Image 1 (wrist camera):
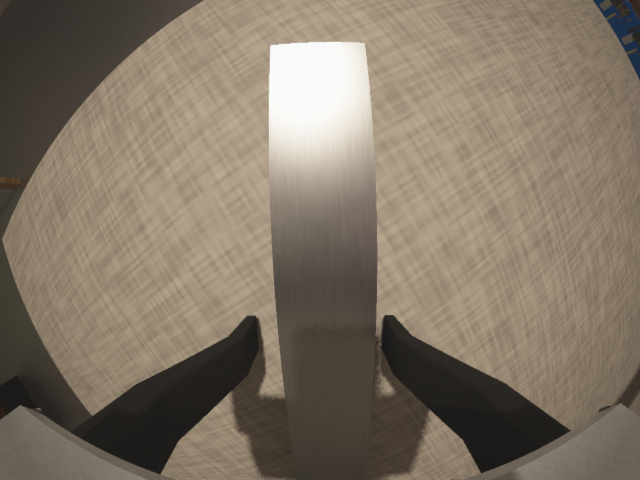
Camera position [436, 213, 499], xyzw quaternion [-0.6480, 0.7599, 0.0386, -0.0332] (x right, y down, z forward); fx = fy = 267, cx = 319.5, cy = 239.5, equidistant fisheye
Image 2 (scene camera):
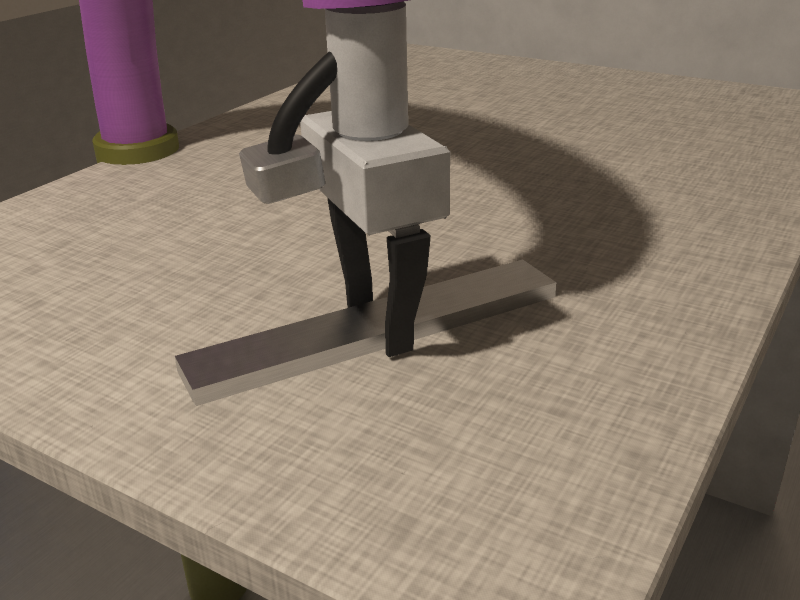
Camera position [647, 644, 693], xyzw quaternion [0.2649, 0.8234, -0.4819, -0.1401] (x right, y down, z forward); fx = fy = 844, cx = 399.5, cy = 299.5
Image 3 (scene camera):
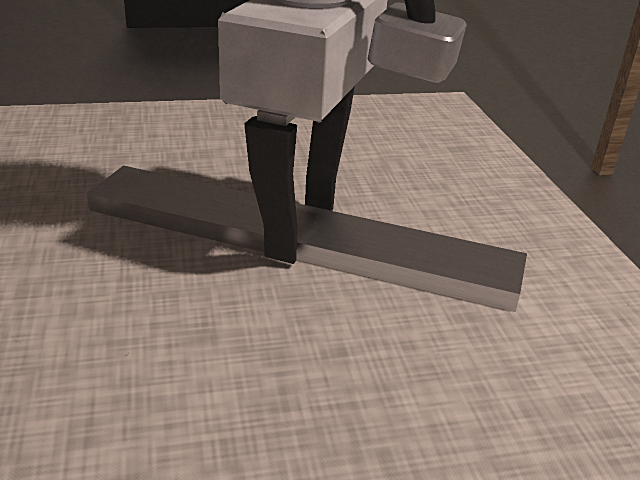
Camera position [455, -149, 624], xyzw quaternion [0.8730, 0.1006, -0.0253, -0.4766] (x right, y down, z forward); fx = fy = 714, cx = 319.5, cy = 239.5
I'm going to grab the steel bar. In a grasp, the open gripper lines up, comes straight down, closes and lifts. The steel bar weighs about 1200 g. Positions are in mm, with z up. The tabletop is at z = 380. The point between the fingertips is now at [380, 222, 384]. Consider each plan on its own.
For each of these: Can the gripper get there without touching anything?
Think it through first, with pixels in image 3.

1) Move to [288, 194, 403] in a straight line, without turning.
Path of the gripper's tip: [300, 231] to [142, 205]
Height above the table: 4 mm to 23 mm
After 30 mm, a finger hits the steel bar at [285, 200].
Answer: No.

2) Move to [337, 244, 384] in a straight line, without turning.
Path of the gripper's tip: [300, 231] to [244, 203]
Height above the table: 4 mm to 4 mm
After 15 mm, a finger hits the steel bar at [250, 231].
Answer: No.

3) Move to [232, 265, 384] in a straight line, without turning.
Path of the gripper's tip: [300, 231] to [110, 168]
Height above the table: 4 mm to 4 mm
After 33 mm, a finger hits the steel bar at [222, 225].
Answer: No.
